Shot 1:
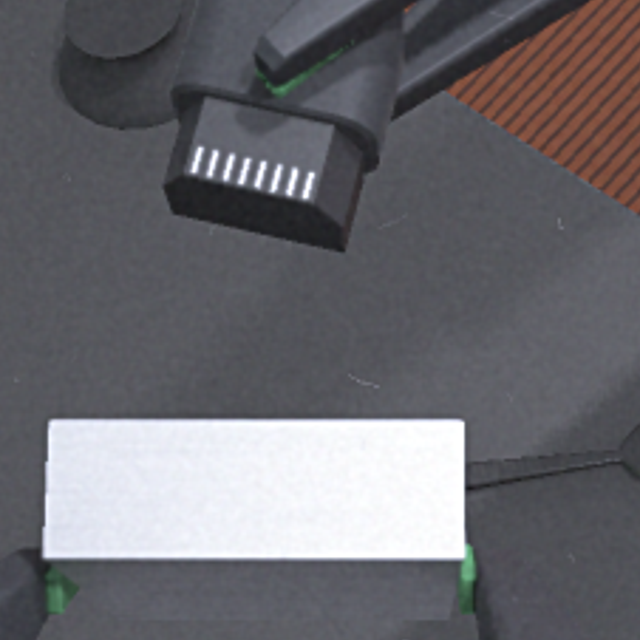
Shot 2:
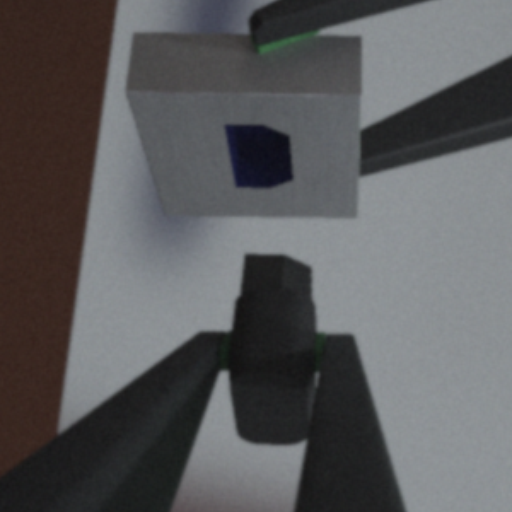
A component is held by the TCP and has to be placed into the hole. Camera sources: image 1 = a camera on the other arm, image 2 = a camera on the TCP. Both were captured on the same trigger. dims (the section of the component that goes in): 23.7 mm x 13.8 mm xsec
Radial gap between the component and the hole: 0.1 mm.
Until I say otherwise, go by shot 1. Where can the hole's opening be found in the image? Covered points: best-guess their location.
(284, 466)
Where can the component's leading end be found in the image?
(252, 212)
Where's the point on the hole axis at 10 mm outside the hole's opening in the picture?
(285, 390)
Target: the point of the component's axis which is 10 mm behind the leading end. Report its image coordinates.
(272, 142)
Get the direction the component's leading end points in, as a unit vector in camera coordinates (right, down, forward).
[-0.23, 0.95, -0.19]
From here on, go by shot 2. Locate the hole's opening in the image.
(260, 158)
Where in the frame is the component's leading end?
(280, 291)
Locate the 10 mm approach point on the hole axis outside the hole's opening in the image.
(258, 195)
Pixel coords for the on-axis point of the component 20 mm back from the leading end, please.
(274, 365)
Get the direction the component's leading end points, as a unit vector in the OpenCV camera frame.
[0.01, -0.79, 0.61]
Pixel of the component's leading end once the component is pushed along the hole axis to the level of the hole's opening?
(286, 168)
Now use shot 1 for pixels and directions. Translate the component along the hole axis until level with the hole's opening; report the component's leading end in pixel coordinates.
(248, 455)
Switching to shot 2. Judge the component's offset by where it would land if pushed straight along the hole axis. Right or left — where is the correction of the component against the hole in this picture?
Left
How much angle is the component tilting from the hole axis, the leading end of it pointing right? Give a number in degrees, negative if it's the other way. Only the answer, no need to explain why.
2
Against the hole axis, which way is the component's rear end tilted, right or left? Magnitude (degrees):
2° left
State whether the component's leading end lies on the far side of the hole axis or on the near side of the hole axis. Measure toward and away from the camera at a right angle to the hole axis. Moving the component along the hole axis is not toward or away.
far side
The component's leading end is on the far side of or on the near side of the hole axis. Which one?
far side
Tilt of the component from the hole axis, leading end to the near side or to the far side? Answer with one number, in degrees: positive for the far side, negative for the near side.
13
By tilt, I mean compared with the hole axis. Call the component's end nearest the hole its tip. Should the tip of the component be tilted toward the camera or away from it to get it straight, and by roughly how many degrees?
Toward the camera, 13°
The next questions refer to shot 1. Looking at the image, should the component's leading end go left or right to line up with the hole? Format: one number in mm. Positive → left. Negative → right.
-4
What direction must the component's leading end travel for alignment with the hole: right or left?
right
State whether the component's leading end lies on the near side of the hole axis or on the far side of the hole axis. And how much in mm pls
5 mm to the near side
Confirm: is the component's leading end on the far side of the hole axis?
no
